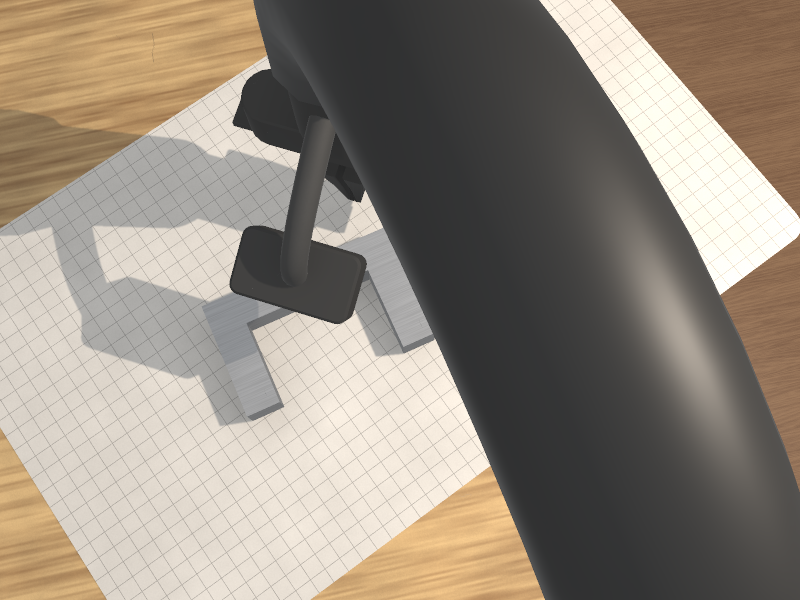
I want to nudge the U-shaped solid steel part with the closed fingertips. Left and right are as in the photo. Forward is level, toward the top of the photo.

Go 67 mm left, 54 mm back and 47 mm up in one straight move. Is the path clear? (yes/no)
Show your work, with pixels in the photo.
Path of the gripper's tip: (357, 192) to (237, 252)
Height above the table: 8 mm to 54 mm
Nothing is in the way.
Answer: yes
